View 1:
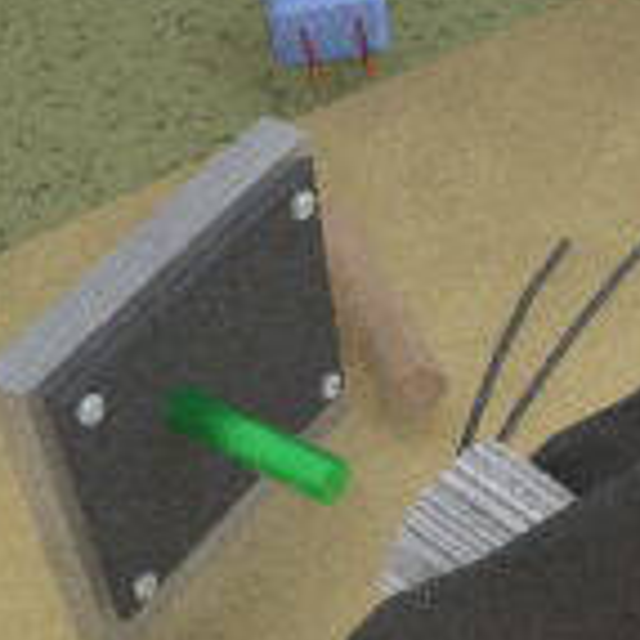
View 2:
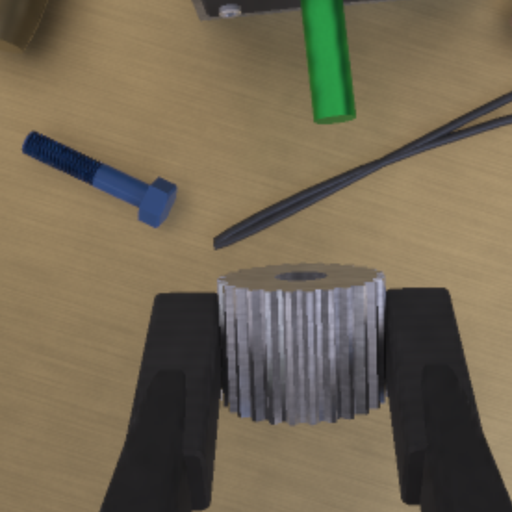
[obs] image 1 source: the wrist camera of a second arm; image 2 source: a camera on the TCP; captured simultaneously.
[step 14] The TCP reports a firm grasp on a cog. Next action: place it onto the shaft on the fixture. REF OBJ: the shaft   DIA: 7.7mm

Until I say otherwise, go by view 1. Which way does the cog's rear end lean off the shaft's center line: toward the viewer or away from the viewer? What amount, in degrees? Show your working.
Leading end at (440, 518)
10 mm back along its center line: (497, 559)
If it were straight, that would be at (501, 547)
The difference has a component of 2.7 px away from the viewer
At about 2.68 px/mm, that's 2.7 / 2.68 = 1.0 mm
Its rear end leans asin(1.0 / 10) = 6° that way, so its leading end points toward the viewer
Answer: away, 6°
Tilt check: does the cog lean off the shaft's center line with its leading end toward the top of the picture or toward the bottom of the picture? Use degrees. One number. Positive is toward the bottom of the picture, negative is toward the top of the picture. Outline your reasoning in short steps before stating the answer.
Leading end at (440, 518)
10 mm back along its center line: (497, 559)
If it were straight, that would be at (501, 547)
The difference has a component of 11.7 px toward the bottom of the picture
At about 7.39 px/mm, that's 11.7 / 7.39 = 1.6 mm
Its rear end leans asin(1.6 / 10) = 9° that way, so its leading end points toward the top of the picture
Answer: -9
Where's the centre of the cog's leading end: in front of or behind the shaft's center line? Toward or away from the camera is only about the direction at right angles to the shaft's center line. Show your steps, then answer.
View 1: leading end at (440, 518), shaft at (335, 483)
View 2: leading end at (301, 276), shaft at (335, 119)
Let g be the gap along the axis, d the offset away from view 1's camera, and s the offset downward in view 1
s ≈ -2.1 mm
In view 1 it looks 15.0 mm out along the axis: 0.89 g + 0.45 d = 15.0
In view 2 it looks -8.0 mm across the axis (right is positive): 0.49 d - 0.87 s = -8.0
Solving: g = 27.0 mm, d = -20.1 mm
Answer: in front
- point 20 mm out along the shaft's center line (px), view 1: (443, 535)
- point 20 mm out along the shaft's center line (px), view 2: (347, 230)
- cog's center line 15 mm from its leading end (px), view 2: (303, 369)
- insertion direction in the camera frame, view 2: [-0.11, -0.99, 0.05]
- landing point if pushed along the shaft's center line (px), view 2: (282, 104)
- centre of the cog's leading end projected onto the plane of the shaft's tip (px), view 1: (284, 442)
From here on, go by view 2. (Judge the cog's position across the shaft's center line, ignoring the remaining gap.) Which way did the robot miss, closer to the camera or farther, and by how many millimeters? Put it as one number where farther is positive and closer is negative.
-18.3 mm
